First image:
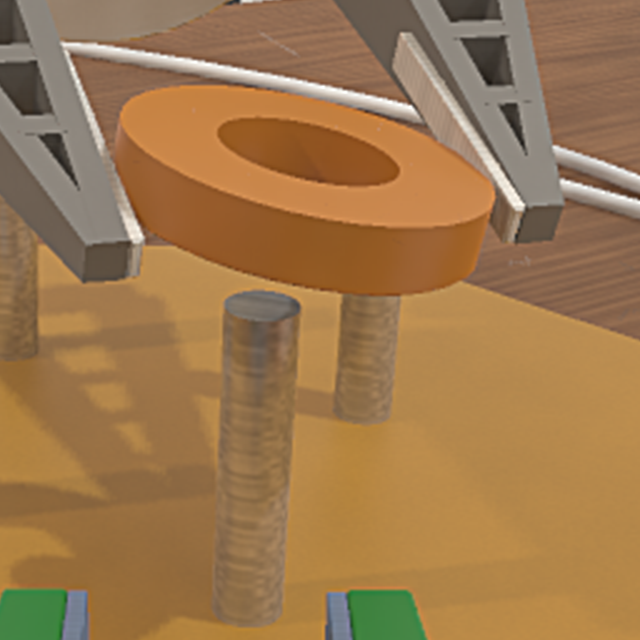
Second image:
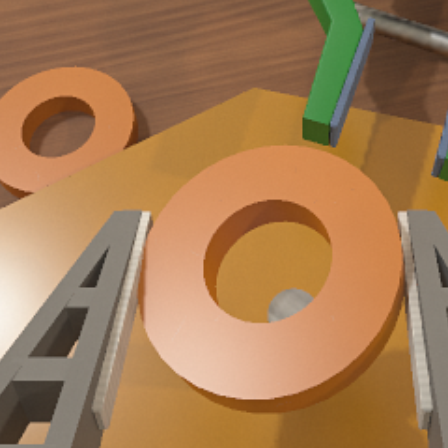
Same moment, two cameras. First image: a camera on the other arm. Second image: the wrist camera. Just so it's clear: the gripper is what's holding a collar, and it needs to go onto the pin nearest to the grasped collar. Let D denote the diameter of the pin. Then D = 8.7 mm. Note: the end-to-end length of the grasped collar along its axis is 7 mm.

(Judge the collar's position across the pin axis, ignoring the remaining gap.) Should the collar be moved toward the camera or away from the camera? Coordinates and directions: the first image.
away from the camera

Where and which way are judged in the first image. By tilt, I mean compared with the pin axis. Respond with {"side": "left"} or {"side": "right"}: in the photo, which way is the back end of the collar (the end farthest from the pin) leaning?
{"side": "right"}

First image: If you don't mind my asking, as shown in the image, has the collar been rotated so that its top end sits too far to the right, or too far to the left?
Its top end sits 9° too far to the right.

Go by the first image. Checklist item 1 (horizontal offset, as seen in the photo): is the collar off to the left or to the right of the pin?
Right

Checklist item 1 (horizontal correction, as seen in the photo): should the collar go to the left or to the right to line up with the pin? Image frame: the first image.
Left
